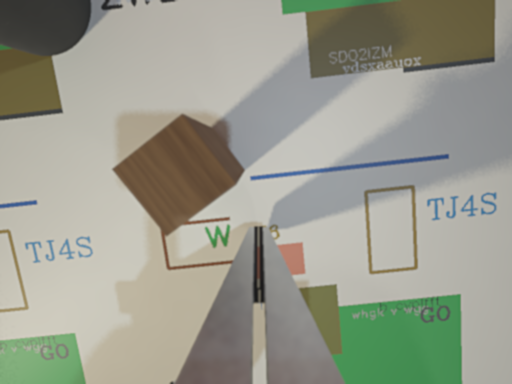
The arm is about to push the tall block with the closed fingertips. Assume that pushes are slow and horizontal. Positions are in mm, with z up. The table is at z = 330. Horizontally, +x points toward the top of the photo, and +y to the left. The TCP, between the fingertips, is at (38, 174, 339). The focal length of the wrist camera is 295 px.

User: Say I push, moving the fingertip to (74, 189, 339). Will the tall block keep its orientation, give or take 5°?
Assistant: No
